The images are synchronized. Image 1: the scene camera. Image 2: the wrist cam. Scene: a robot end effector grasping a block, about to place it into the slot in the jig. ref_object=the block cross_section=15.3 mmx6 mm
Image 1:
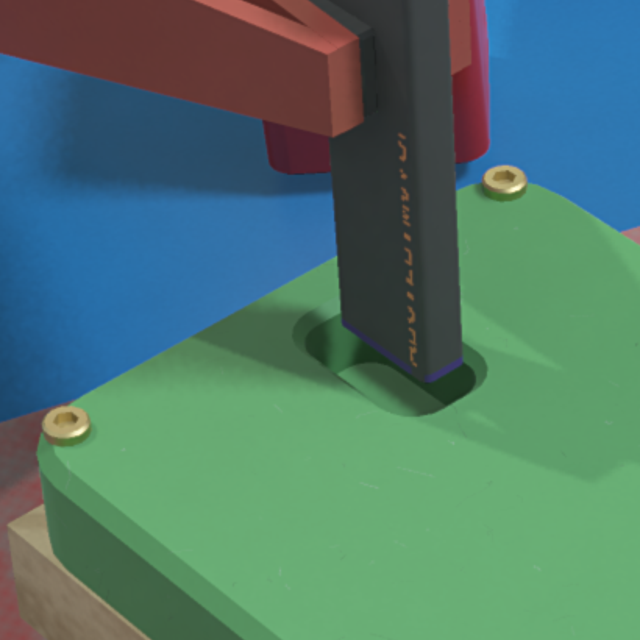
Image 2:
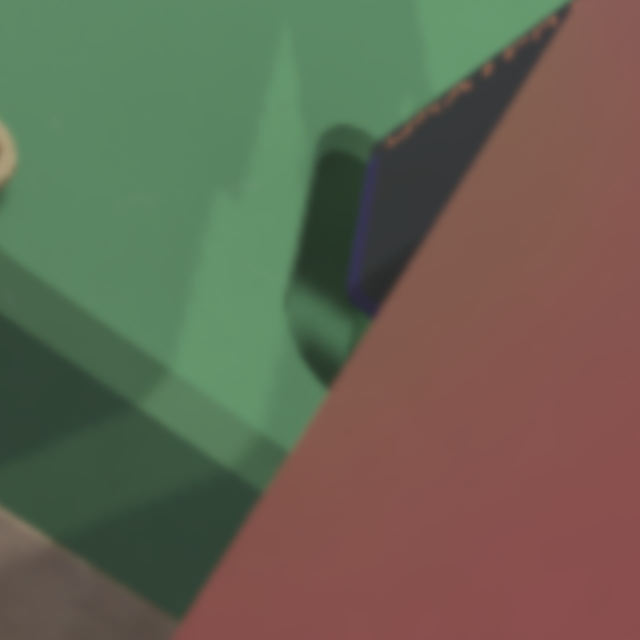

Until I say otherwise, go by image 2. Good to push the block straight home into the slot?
Yes. It's lined up and straight, so guide it straight in.
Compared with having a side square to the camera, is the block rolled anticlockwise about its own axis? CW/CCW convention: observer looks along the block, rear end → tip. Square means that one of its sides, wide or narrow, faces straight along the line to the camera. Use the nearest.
yes
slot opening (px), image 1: (389, 351)
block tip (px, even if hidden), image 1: (402, 346)
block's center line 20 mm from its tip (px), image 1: (394, 202)
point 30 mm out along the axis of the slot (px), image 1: (377, 132)
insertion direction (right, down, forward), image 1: [0.05, 0.75, 0.65]
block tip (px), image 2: (384, 243)
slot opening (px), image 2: (379, 272)
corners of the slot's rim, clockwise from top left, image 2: (337, 120), (452, 212), (426, 444), (291, 345)
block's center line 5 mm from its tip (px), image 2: (437, 205)
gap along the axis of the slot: 1.1 mm
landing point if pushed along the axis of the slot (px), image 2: (373, 251)
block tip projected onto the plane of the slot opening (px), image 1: (402, 354)
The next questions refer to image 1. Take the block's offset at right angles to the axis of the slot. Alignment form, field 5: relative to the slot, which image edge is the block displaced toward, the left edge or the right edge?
Right edge
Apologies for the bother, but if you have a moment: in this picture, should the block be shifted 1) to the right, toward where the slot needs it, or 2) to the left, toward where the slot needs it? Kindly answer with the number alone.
2
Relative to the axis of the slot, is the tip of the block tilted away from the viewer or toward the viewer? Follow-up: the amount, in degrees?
0.3 deg away
